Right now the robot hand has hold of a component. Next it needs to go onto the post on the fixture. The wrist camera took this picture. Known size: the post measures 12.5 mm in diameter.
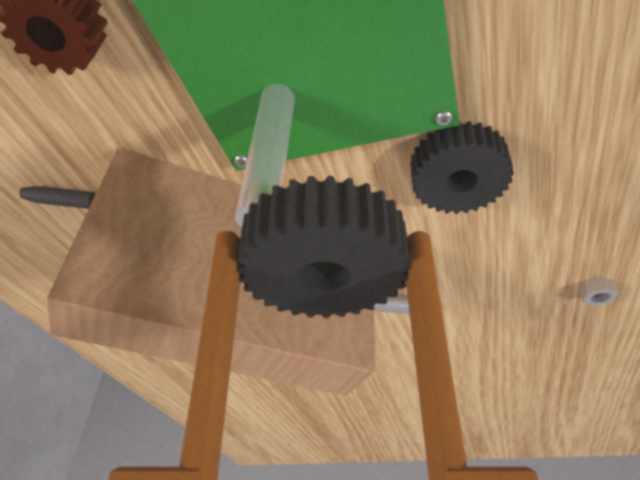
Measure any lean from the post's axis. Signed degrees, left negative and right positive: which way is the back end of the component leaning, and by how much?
+3°
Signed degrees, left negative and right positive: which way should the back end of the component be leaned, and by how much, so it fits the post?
-3°
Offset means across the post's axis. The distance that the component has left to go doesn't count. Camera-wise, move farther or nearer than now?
Farther
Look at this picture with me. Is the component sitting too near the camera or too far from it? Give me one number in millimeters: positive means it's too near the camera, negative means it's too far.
+19 mm
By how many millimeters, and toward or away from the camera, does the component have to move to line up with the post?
19 mm away from the camera.
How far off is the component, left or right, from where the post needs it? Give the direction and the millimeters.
19 mm right
